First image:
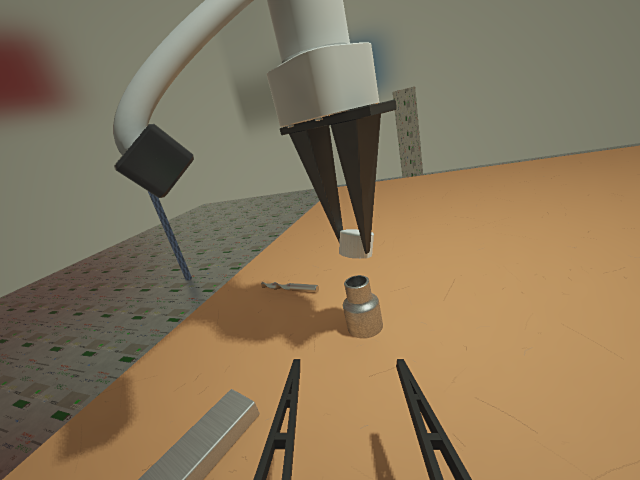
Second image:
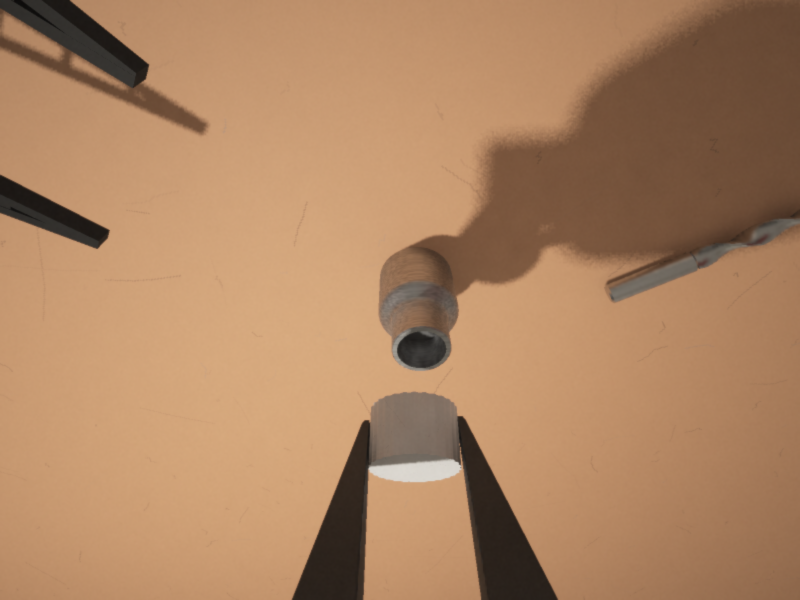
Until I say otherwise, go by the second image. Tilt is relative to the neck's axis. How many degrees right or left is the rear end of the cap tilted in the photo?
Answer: 2° left.

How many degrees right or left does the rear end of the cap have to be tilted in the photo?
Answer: 2° right.

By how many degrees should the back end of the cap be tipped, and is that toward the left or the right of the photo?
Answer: 2°, toward the right.

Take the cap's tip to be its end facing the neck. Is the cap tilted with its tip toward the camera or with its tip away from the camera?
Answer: It's tilted 17° with its tip toward the camera.

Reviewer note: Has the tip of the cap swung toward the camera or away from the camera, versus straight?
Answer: The tip has swung 17° toward the camera.

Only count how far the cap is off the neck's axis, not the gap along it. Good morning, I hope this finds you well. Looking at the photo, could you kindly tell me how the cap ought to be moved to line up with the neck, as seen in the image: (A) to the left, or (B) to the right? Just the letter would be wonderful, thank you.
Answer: B

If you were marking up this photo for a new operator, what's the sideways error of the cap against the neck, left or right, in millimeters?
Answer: Left, 4.1 mm

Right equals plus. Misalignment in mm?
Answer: -4.1 mm

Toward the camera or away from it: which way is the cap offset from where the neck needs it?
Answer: Away

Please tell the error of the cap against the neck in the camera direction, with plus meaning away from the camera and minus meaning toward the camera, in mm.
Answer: +1.3 mm
